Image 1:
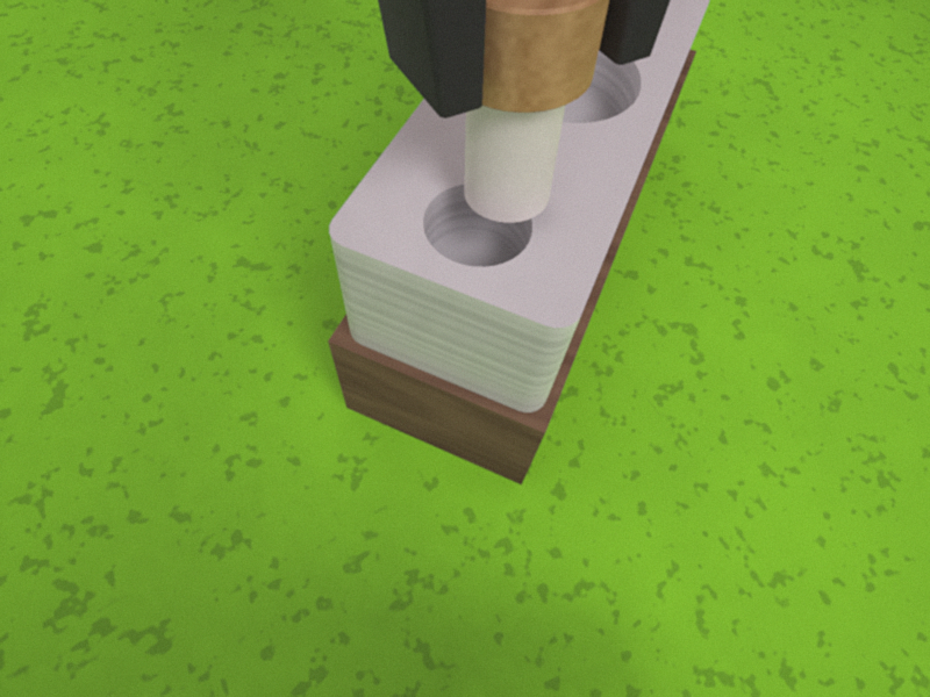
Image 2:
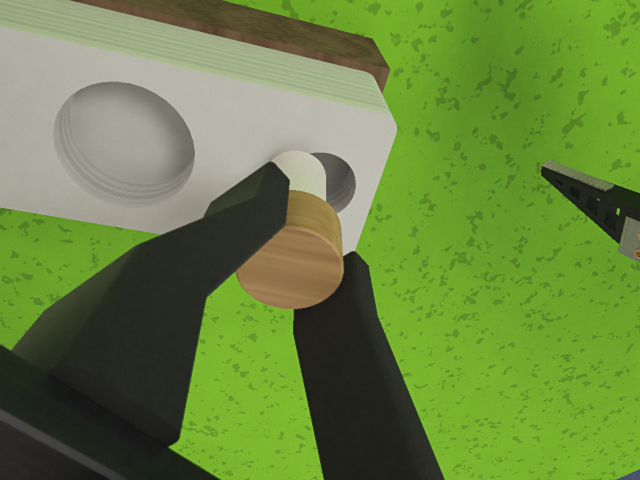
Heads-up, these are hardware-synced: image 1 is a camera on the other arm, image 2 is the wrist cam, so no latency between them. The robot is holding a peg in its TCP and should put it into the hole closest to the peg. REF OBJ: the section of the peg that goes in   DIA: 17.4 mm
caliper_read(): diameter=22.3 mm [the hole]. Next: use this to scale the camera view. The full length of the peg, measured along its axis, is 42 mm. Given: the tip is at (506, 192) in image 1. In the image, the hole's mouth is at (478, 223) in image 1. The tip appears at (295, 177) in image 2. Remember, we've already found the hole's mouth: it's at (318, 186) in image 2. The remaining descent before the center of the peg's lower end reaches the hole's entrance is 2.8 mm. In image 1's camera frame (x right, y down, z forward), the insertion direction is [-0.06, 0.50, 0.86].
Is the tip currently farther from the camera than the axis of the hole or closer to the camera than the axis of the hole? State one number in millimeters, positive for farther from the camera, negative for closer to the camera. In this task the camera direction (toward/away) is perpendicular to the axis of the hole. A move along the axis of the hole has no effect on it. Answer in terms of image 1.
6.7
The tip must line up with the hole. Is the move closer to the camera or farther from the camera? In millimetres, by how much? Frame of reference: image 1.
closer, 6.7 mm
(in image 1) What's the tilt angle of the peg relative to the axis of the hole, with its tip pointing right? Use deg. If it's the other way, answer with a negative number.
3
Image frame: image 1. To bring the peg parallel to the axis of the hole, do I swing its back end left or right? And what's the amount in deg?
right, 3°
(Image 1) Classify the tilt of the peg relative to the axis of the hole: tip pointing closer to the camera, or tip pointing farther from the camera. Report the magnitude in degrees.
closer, 4°
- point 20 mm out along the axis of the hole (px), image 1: (486, 144)
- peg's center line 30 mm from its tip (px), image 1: (520, 47)
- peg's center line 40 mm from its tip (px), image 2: (289, 267)
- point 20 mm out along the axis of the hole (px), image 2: (323, 222)
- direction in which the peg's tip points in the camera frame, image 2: [0.00, -0.60, 0.80]
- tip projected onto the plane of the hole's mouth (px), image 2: (295, 173)
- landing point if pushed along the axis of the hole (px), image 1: (505, 202)
